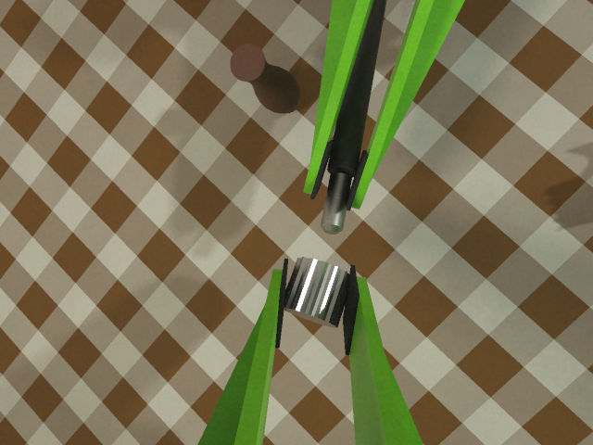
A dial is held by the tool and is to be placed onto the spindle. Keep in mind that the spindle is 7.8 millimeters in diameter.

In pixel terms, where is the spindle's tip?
[330, 232]
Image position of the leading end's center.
[325, 268]
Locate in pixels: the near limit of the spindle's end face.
[331, 230]
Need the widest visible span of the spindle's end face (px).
13 px
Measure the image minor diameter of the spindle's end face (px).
4 px
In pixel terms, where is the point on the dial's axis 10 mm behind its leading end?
[315, 296]
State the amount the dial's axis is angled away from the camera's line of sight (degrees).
78°
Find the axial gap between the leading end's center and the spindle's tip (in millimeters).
11.7 mm
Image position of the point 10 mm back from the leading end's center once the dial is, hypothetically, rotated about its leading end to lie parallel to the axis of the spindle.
[319, 297]
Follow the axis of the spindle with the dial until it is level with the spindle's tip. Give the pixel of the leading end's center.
[330, 236]
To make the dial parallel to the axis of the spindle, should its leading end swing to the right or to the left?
left
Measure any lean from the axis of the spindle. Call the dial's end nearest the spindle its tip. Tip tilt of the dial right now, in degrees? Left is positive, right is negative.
-8°
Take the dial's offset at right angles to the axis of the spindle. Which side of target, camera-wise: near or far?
Far.
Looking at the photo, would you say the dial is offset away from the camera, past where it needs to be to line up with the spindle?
Yes
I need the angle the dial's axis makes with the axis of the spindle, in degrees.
8°
